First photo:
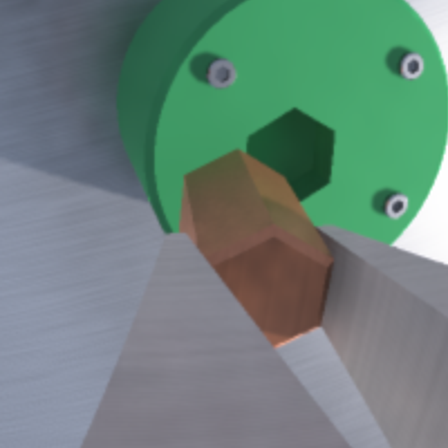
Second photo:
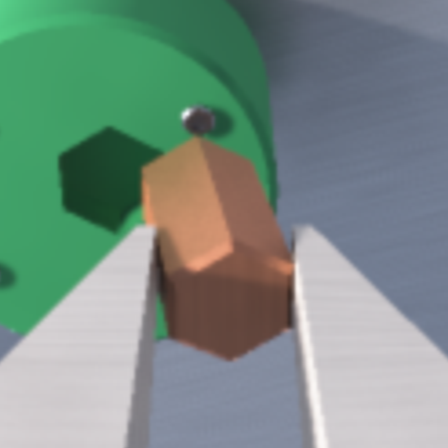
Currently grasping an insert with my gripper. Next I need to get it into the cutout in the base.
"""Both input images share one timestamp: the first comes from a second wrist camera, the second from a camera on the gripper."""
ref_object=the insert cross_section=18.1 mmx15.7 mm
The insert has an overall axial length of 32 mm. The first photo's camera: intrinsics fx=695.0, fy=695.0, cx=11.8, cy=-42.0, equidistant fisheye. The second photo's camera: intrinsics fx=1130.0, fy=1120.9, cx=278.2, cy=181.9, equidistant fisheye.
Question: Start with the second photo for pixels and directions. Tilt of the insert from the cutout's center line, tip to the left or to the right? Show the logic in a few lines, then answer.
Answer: Tip at [196, 189]
30 mm back along its center line: [229, 297]
If it were straight, that would be at [192, 298]
The difference has a component of 37.3 px to the right
At about 8.16 px/mm, that's 37.3 / 8.16 = 4.6 mm
Its rear end leans asin(4.6 / 30) = 9° that way, so its tip points to the left
Answer: Left

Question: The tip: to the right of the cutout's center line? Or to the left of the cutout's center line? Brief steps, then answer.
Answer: Tip at [196, 189], cutout at [113, 181]
Gap along the axis ≈ 9.3 mm
Pushed straight in, it lands at [197, 161]
Its miss has a component of 82.0 px to the right
Scale that way ≈ 6.5 px/mm
Offset = 82.0 / 6.5 = 12.6 mm
Answer: Right

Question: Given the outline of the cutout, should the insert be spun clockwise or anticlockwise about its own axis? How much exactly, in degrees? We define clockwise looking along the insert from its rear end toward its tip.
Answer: 1° anticlockwise

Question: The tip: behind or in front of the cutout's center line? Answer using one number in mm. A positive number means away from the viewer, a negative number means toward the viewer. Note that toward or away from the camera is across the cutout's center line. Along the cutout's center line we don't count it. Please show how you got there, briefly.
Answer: The second photo: tip at [196, 189], cutout at [113, 181]
The first photo: tip at [230, 201], cutout at [290, 160]
Let g be the gap along the axis, d the offset away from the second photo's camera, and s the offset to the right in the second photo
s ≈ 12.6 mm
In the second photo it looks -1.2 mm out along the axis: 0.45 g + 0.89 d - 0.07 s = -1.2
In the first photo it looks -3.0 mm out along the axis: 0.47 g - 0.44 d - 0.76 s = -3.0
Solving: g = 9.3 mm, d = -5.0 mm
Answer: -5.0

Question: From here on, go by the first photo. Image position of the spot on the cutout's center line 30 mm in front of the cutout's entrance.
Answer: [367, 226]

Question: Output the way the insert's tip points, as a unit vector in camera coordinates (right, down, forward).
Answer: [0.17, -0.02, 0.98]

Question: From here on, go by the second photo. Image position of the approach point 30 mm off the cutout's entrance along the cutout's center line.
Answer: [93, 282]

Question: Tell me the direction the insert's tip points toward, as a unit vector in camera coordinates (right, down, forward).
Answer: [-0.20, -0.44, 0.87]

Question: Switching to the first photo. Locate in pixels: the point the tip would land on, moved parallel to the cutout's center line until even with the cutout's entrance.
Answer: [215, 181]
